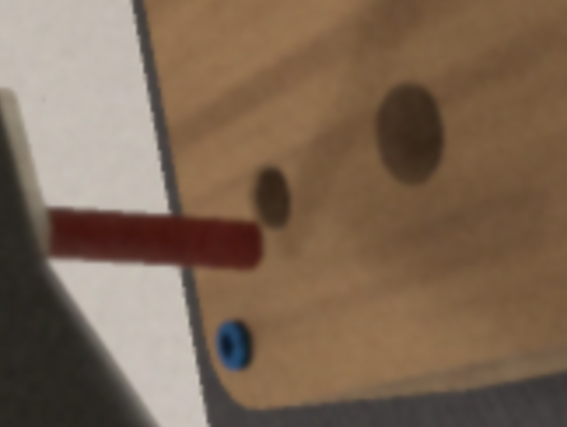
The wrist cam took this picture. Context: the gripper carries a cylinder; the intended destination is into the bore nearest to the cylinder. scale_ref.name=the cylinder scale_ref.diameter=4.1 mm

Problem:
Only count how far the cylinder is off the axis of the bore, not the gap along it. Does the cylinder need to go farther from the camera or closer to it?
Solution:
Farther from the camera, by 1.0 mm.

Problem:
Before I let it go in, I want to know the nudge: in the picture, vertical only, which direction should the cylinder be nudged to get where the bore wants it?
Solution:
Up

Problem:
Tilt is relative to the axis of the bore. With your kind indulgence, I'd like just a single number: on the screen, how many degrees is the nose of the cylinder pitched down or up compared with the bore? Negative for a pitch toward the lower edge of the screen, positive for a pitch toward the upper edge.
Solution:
-6°

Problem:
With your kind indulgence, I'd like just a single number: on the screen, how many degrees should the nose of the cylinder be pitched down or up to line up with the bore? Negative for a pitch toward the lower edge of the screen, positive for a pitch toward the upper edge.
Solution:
+6°
